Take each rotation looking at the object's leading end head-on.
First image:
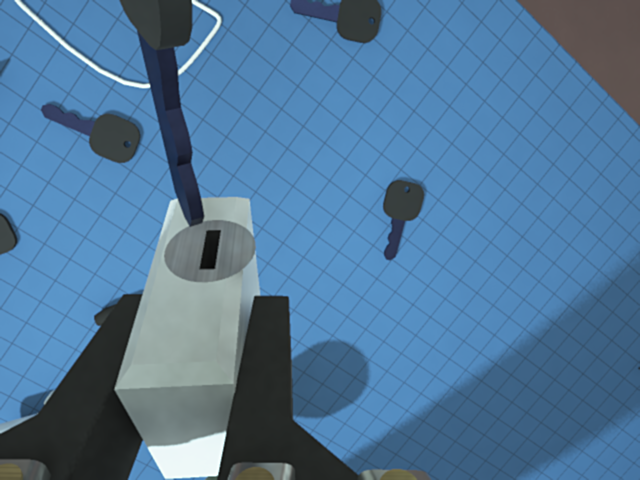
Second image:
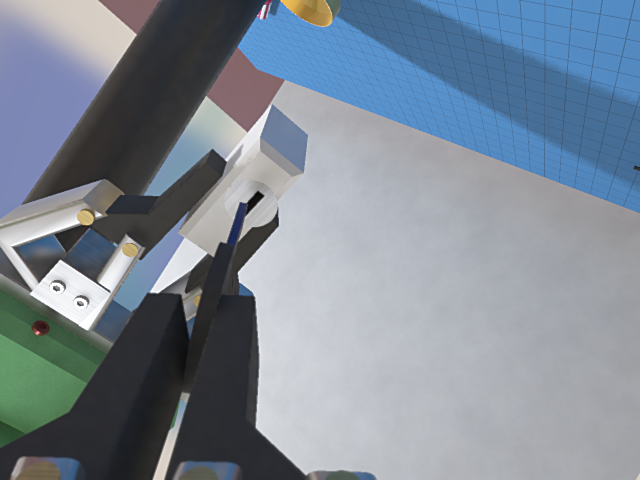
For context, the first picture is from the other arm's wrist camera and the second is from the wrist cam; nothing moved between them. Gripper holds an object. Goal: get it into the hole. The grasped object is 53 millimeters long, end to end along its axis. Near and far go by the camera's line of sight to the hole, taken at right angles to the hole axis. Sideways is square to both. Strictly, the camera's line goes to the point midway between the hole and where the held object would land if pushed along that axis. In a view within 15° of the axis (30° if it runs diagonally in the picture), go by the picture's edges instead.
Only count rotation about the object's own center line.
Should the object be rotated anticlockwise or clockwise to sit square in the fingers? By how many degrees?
13.8° clockwise

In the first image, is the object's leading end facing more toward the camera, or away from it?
away
